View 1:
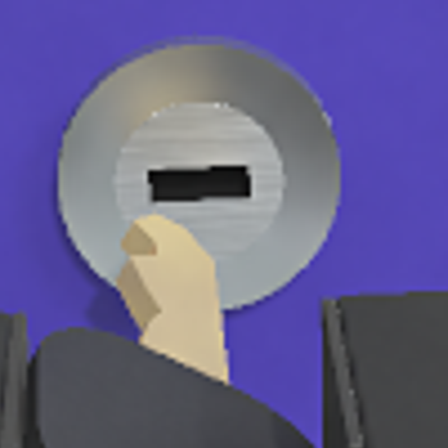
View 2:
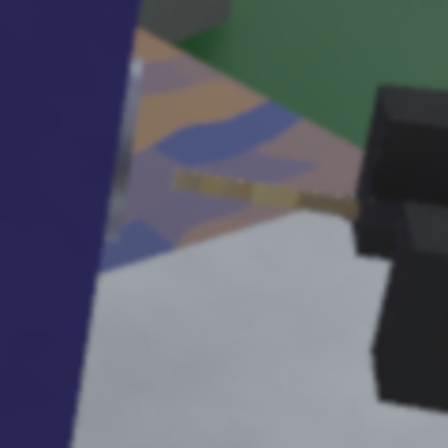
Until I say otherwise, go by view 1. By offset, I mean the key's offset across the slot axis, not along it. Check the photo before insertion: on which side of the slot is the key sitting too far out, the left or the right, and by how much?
The left, 3 mm

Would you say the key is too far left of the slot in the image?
Yes

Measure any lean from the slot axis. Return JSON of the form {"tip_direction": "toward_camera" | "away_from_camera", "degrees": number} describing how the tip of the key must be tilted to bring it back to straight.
{"tip_direction": "away_from_camera", "degrees": 3}

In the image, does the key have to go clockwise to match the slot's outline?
No.

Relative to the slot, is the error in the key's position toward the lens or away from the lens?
Away from the lens

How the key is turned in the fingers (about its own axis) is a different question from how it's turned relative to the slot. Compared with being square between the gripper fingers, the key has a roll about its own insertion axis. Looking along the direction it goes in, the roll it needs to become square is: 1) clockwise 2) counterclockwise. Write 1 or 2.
2

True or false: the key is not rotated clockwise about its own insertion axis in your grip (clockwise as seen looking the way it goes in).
False
